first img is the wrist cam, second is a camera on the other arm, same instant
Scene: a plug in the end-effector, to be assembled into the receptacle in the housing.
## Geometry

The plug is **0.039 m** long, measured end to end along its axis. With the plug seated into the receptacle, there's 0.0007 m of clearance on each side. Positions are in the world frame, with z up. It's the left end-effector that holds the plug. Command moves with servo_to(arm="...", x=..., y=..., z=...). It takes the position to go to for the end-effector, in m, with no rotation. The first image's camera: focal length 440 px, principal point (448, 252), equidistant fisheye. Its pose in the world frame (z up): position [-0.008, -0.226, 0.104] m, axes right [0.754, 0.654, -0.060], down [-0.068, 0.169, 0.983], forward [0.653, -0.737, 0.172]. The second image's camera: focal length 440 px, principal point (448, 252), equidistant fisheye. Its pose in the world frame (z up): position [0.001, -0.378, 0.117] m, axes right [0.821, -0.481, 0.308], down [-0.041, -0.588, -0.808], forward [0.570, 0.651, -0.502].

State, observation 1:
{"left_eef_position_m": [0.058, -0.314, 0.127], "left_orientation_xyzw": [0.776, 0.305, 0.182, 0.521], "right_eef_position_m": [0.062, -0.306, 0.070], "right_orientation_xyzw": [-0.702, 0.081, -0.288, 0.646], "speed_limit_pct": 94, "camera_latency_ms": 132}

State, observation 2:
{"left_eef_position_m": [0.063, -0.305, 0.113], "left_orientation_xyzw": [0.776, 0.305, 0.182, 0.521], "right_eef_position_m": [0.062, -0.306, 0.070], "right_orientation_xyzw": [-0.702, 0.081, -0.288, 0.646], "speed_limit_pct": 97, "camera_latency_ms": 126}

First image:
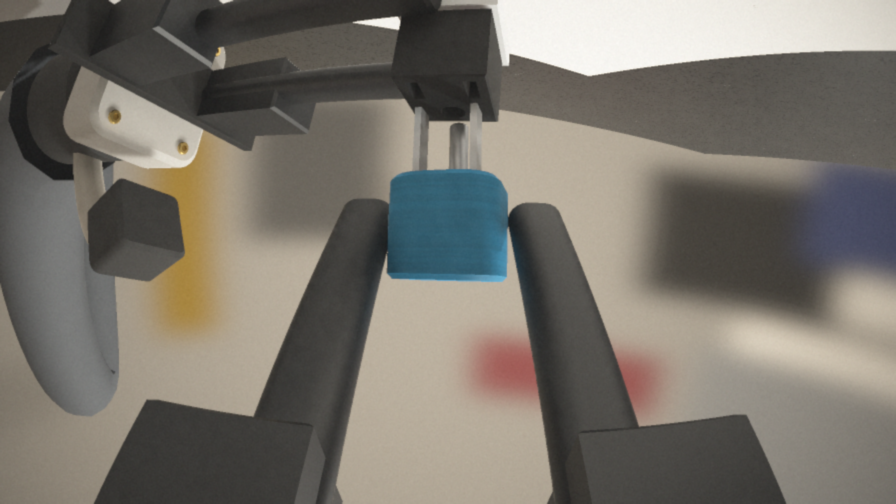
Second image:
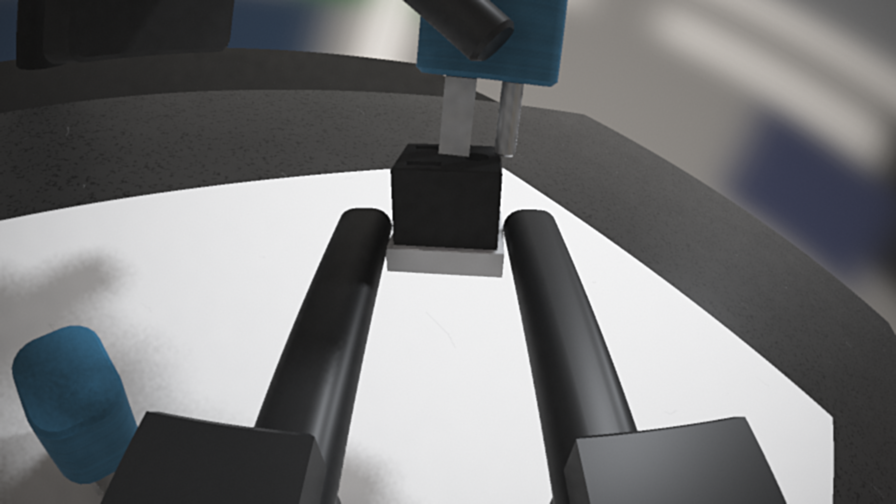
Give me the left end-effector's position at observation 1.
[0.058, -0.314, 0.127]

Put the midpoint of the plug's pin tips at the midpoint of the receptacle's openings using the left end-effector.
servo_to(arm="left", x=0.058, y=-0.302, z=0.110)

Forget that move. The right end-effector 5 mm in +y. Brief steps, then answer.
Now at [0.062, -0.306, 0.070]
Move by [0.000, 0.005, 0.000]
x: 0.062 + 0.000 = 0.062
y: -0.306 + 0.005 = -0.301
z: 0.070 + 0.000 = 0.070
Answer: servo_to(arm="right", x=0.062, y=-0.301, z=0.070)

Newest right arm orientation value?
[-0.702, 0.081, -0.288, 0.646]
